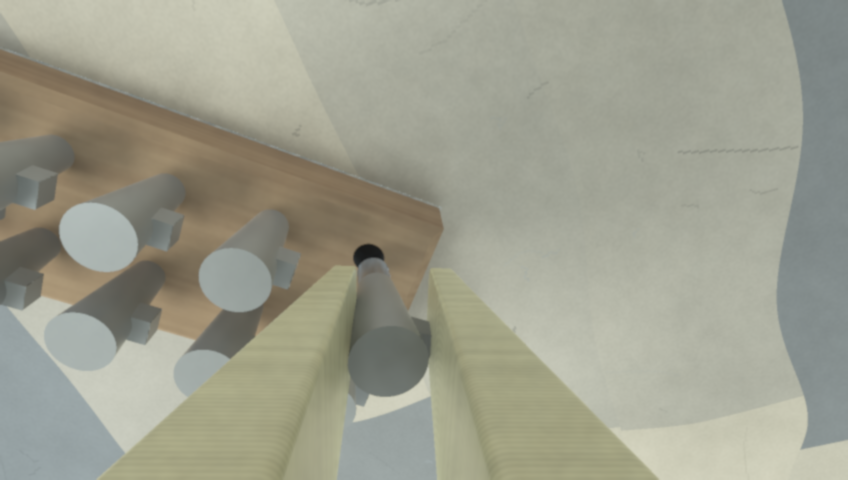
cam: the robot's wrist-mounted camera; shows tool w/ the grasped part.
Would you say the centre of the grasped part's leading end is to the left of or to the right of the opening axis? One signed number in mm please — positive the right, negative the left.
1.2
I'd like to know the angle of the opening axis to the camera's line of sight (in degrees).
24°
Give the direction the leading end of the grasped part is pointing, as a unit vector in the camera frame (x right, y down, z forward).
[-0.16, -0.31, 0.94]
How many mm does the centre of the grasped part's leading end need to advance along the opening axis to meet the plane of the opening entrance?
5.8 mm
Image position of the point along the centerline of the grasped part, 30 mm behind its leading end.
(386, 351)
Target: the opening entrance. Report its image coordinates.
(368, 258)
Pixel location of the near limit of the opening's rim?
(370, 243)
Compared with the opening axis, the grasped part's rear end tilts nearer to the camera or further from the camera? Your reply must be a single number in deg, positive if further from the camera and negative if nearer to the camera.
-5
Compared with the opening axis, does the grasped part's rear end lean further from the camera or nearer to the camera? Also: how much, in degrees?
nearer, 5°
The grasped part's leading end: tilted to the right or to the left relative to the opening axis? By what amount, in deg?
left, 6°
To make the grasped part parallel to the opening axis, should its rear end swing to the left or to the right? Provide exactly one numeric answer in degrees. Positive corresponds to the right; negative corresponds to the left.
-6
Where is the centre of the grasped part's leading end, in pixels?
(372, 272)
